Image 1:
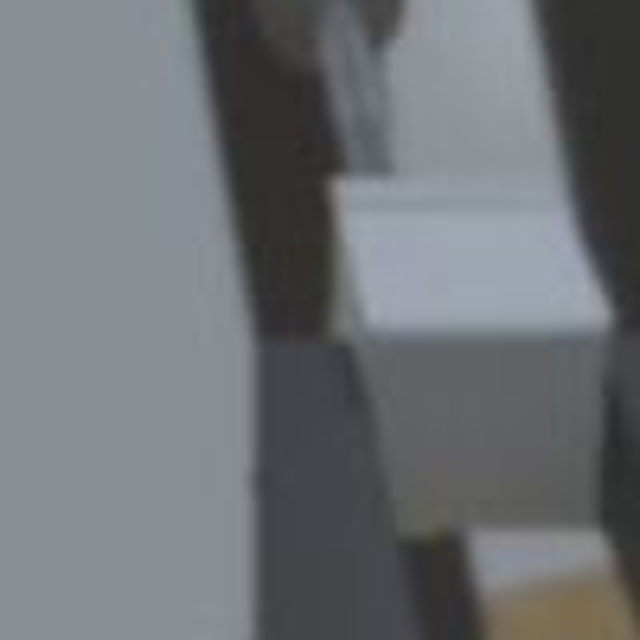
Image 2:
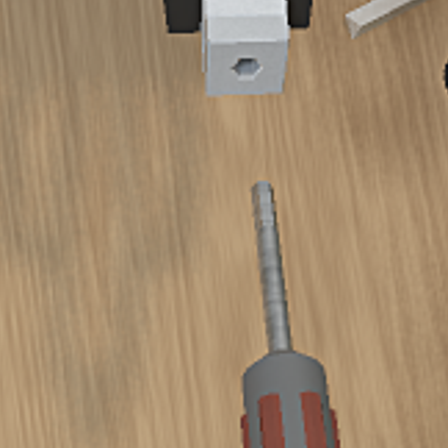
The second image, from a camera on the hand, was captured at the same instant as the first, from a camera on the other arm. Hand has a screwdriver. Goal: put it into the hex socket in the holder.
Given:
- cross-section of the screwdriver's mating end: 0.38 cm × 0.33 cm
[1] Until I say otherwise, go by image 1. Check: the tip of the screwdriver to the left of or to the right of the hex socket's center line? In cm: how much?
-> 0.21 cm left
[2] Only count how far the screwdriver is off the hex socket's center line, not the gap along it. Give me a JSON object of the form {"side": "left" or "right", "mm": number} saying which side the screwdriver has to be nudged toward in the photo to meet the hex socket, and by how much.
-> {"side": "right", "mm": 2.1}
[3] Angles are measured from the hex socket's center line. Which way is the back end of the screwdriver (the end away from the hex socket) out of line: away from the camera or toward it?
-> Toward it
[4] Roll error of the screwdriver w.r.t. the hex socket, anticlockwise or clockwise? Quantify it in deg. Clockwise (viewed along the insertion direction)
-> Unclear from this view: somewhere between 16.0 degrees clockwise and 12.0 degrees anticlockwise. A closer look or another angle would help.
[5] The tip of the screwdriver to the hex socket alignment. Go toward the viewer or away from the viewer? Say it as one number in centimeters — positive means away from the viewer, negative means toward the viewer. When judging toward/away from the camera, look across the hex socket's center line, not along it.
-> -0.31
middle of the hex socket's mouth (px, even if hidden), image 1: [437, 270]
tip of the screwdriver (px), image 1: [382, 194]
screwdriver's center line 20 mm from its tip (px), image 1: [354, 88]
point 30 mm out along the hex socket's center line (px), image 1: [389, 115]
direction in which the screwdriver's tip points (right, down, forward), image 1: [0.01, 0.35, -0.94]
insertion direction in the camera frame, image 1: [0.00, 0.29, -0.96]
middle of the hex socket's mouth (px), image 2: [246, 68]
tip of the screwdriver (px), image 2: [261, 187]
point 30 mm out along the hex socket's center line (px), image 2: [259, 206]
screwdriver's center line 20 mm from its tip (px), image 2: [272, 281]
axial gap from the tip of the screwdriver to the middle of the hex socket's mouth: 2.31 cm
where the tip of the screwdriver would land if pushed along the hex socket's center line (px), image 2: [252, 83]
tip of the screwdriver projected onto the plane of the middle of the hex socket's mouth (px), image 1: [418, 322]
